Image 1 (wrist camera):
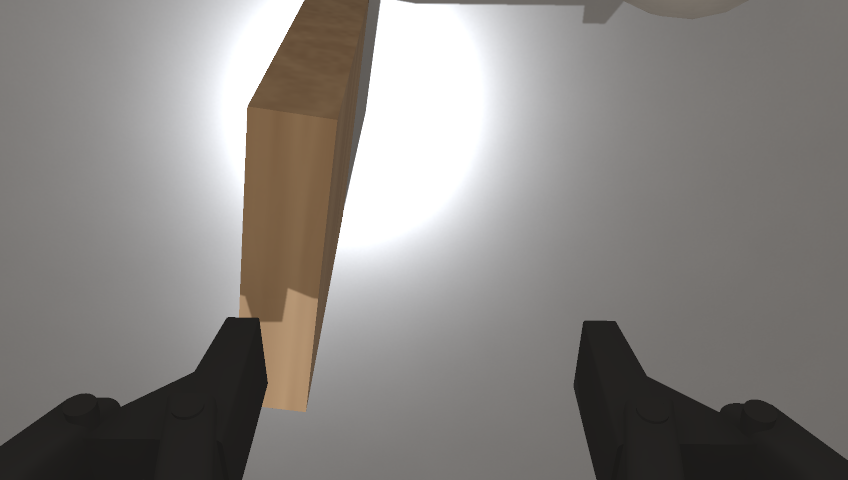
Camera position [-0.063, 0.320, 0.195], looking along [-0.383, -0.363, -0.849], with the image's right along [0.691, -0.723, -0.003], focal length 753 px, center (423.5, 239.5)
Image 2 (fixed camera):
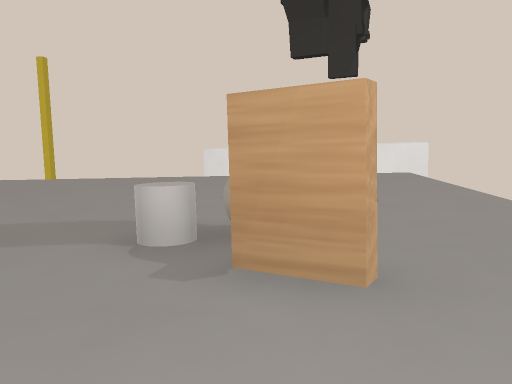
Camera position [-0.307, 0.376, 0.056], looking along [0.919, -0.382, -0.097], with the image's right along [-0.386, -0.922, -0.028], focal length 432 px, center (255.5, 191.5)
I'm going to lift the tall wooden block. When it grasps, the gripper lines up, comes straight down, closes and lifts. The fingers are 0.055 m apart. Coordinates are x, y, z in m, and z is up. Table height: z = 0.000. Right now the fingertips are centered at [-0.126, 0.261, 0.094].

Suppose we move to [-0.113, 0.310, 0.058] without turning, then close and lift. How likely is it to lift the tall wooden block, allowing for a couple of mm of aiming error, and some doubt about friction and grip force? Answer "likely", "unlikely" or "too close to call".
likely

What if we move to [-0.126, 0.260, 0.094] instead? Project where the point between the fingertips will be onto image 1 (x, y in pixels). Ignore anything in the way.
[424, 356]

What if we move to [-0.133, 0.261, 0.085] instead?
[393, 344]

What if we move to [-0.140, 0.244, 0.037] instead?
[432, 273]

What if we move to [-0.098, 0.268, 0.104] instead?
[519, 270]
